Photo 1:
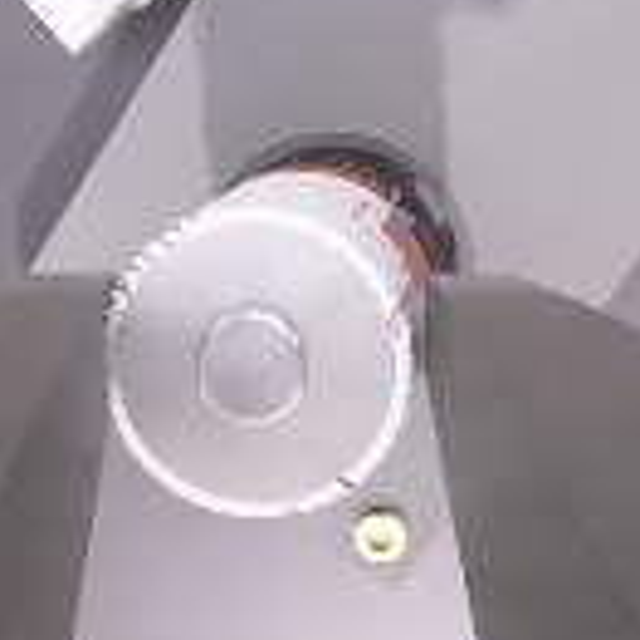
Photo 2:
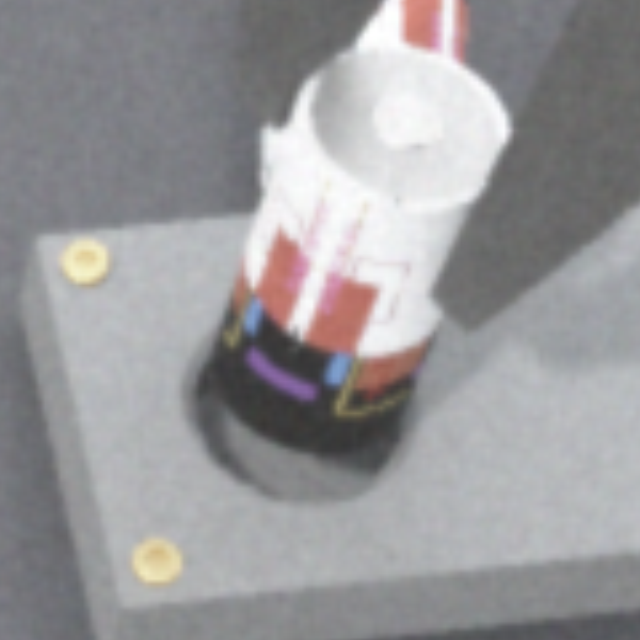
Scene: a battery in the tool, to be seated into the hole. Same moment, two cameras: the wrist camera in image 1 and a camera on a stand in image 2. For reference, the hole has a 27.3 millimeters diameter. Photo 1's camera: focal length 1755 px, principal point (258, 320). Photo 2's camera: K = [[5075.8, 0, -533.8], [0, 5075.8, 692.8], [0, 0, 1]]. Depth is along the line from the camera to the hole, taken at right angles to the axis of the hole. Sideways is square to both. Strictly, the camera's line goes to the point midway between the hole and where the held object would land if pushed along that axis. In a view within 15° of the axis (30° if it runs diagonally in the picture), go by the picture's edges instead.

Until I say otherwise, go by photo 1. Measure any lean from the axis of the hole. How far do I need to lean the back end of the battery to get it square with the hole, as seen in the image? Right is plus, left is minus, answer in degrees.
4°
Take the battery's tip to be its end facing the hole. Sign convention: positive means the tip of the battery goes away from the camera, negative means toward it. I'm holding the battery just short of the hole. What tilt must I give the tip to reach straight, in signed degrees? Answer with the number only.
-5
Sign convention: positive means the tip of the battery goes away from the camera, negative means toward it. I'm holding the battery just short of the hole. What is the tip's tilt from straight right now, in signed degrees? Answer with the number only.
5
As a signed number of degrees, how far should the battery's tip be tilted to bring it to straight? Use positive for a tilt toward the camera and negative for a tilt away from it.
+5°
